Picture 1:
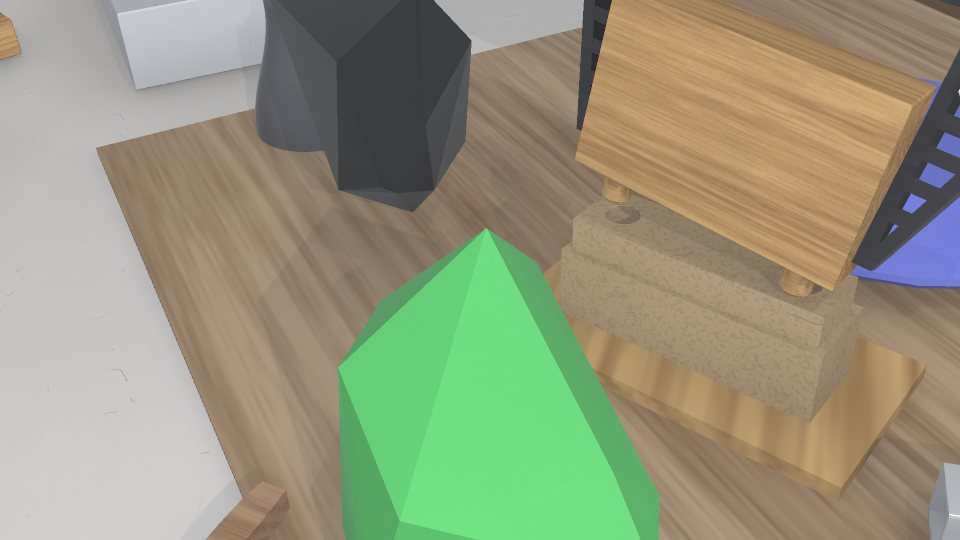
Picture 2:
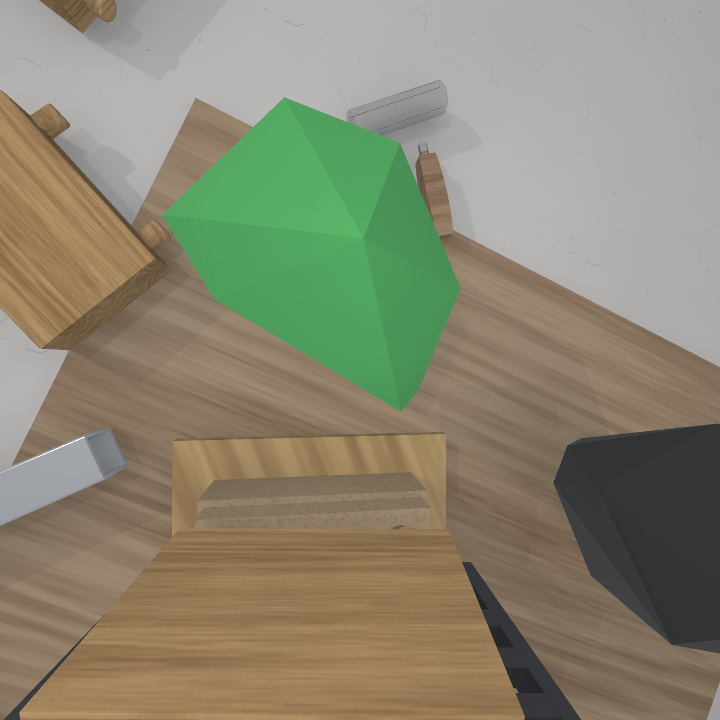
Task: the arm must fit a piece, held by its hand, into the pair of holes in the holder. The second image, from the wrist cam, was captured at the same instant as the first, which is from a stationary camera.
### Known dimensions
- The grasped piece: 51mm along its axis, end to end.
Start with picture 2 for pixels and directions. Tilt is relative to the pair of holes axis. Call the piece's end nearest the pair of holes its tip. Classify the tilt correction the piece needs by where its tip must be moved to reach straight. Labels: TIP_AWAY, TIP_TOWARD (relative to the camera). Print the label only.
TIP_AWAY
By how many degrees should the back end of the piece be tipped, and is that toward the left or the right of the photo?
8°, toward the right.
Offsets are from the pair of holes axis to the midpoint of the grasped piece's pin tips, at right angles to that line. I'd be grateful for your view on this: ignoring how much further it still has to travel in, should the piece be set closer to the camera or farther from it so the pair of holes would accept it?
farther
